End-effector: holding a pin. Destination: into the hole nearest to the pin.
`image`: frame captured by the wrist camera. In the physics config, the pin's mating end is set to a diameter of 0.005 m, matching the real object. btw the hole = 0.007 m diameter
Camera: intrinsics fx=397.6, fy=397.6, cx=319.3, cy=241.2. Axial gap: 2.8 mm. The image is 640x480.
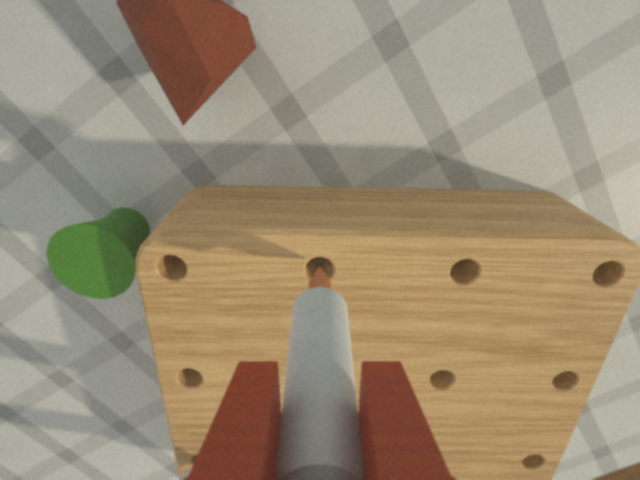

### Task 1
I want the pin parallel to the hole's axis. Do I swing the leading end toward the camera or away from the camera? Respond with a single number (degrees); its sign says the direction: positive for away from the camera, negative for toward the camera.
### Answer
0
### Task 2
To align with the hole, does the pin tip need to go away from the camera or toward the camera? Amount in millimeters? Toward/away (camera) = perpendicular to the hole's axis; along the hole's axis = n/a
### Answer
Away, 2.3 mm
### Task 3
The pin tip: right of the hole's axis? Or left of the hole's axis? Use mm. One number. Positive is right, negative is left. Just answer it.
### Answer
0.1
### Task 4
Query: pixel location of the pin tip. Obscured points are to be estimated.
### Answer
(319, 268)
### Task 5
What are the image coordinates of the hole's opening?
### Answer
(319, 270)
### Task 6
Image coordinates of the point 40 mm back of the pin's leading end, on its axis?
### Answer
(319, 410)
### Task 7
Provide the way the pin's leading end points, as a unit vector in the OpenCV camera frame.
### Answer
[0.00, -0.44, 0.90]
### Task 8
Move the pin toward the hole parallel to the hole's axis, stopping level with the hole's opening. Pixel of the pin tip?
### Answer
(319, 262)
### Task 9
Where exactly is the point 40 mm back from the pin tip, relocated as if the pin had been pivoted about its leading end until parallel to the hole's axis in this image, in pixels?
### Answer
(323, 410)
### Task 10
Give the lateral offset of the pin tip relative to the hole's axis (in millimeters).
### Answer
2.3 mm
